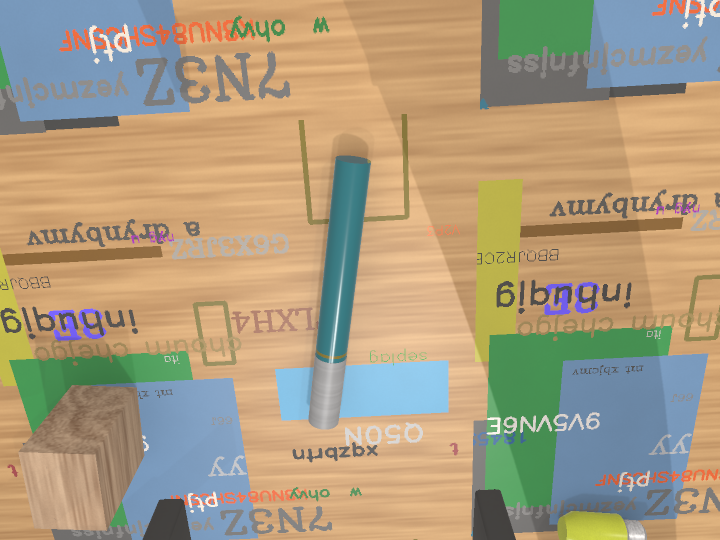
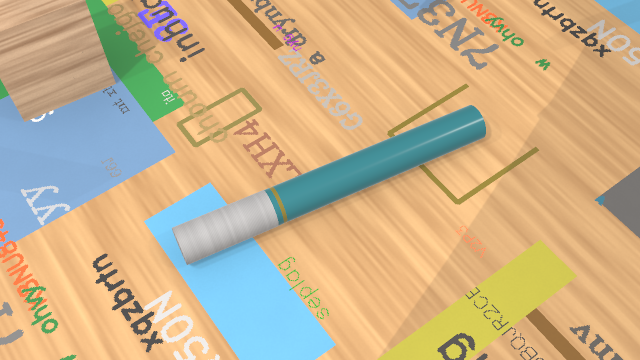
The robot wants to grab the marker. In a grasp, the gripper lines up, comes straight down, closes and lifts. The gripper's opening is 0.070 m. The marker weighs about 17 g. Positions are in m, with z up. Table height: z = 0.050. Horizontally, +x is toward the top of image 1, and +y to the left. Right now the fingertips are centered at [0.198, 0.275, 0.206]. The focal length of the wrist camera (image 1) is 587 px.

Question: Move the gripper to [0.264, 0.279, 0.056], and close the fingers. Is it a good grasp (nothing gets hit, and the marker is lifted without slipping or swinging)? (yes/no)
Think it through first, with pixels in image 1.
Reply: Open fingertips: [254, 147] and [413, 142]
Their height above the table: 0.006 m
Way in: clear.
The fingers overlap it by 0.010 m from their tips.
Width at the pads: 0.015 m
Once gripped, the pads press on it head-on.
Weight: about 17 g
Center of mass: [337, 302], 0.069 m horizontally from the middle of where it's gripped
The pads can hold that.
Answer: yes
